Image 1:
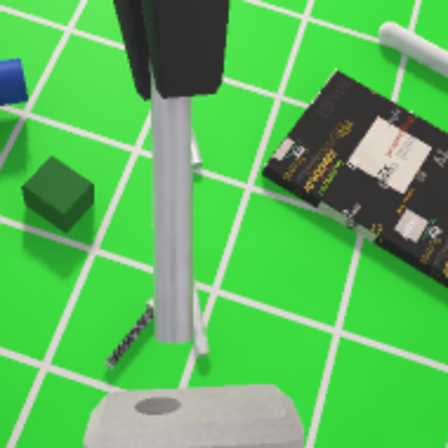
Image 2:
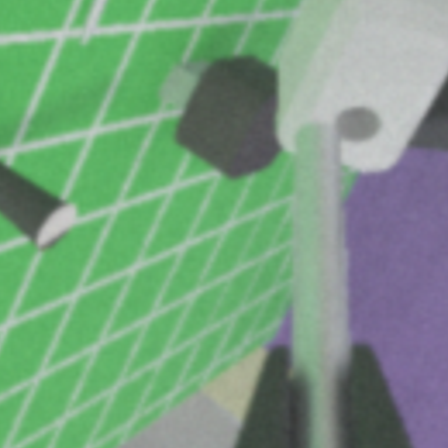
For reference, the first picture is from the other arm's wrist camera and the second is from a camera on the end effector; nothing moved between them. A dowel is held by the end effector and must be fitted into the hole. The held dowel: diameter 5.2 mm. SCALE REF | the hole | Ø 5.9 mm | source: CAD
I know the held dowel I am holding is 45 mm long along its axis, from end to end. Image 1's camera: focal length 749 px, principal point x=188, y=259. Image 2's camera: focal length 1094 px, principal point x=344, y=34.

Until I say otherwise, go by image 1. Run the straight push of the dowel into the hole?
No. Tilt the dowel's tail end 2° left, pivoting on its tip. Move the dowel 3 mm left and 6 mm toward the camera. Then guide it straight in.
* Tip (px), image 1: x=174, y=338
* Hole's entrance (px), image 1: x=157, y=405
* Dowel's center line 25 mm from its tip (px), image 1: x=172, y=146
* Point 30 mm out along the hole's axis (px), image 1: x=143, y=165
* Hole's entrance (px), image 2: x=357, y=124
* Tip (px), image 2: x=317, y=139
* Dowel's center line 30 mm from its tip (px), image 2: x=321, y=361
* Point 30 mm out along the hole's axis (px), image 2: x=372, y=335
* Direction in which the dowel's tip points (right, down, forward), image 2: [-0.03, -0.59, 0.81]
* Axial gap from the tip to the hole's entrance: 7 mm
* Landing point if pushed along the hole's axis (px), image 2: x=316, y=98
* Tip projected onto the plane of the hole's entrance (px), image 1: x=176, y=387
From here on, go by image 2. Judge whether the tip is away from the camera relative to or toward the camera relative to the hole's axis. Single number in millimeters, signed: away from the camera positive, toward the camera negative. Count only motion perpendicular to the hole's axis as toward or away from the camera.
-5
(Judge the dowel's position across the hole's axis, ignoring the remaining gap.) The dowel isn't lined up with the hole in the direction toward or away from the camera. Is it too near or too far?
Too near
